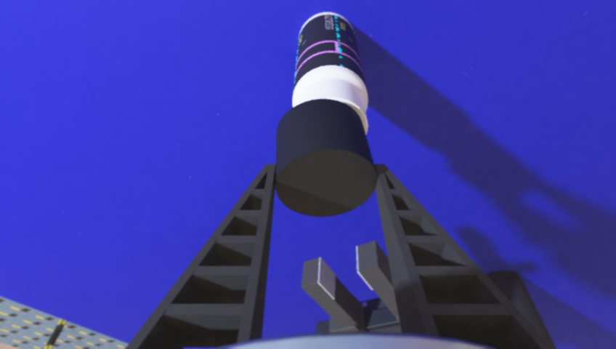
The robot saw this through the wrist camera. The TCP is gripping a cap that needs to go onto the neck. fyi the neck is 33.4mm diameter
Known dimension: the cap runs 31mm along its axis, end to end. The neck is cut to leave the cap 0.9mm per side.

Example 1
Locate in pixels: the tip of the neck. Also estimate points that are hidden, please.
(331,130)
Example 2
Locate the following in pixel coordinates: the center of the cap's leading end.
(319,135)
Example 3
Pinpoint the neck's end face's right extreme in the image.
(366,128)
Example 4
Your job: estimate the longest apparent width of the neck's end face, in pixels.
69
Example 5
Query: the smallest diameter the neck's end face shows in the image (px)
56
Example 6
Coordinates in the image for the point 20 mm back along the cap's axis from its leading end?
(323,166)
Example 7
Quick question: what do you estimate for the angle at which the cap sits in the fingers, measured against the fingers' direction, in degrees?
7
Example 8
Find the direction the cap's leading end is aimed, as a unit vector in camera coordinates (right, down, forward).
[-0.06, -0.73, 0.68]
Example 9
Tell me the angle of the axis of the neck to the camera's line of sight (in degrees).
36
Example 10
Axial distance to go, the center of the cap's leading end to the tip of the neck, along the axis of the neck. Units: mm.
3.1 mm
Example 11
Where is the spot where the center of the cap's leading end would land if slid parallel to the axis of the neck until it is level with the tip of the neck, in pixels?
(319,131)
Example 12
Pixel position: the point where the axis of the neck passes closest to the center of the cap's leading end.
(331,134)
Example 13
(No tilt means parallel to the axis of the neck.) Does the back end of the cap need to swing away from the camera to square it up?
No
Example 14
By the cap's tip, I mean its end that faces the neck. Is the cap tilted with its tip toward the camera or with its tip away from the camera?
It's tilted 3° with its tip toward the camera.
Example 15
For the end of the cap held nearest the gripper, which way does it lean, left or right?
right
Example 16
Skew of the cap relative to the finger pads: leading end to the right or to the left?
left
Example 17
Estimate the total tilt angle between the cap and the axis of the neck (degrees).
5
